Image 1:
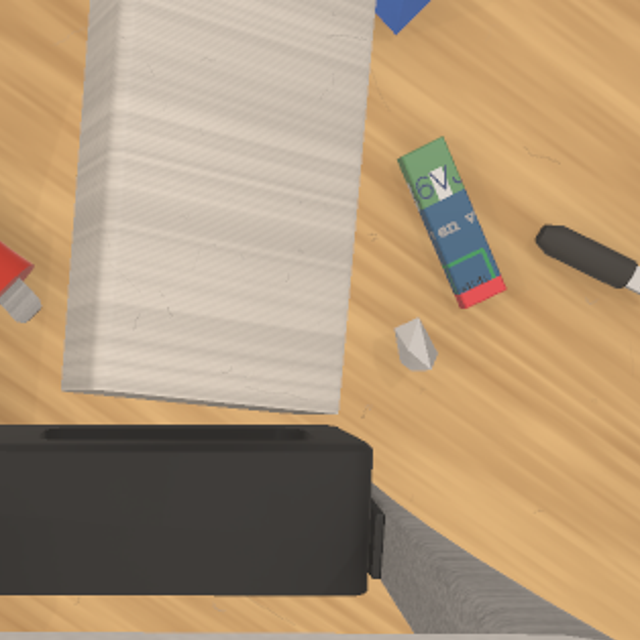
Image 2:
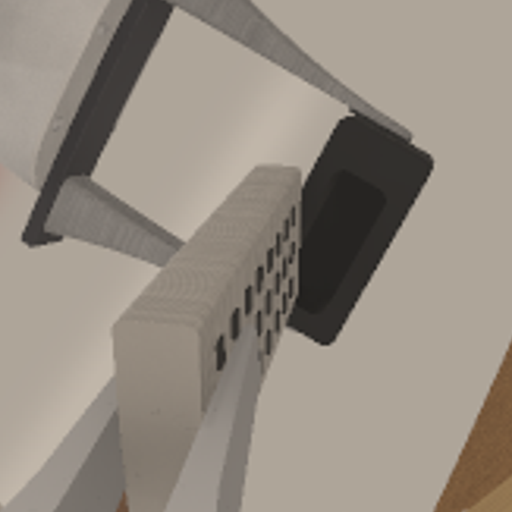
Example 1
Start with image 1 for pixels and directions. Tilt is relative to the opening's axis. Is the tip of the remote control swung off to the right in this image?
No.
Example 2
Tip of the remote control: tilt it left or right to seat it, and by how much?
Right by 4°
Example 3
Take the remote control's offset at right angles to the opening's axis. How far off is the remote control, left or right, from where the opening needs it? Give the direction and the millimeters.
4.0 mm right
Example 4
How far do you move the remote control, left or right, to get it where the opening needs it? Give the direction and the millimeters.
4.0 mm left
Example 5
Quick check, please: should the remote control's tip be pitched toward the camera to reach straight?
No
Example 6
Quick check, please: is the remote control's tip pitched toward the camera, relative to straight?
Yes
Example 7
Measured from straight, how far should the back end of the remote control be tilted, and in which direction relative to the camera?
7°, toward the camera
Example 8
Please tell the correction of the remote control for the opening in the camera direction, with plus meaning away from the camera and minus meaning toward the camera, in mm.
+14.3 mm
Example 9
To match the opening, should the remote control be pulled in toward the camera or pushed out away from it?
Pushed out
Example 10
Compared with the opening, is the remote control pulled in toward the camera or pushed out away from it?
Pulled in
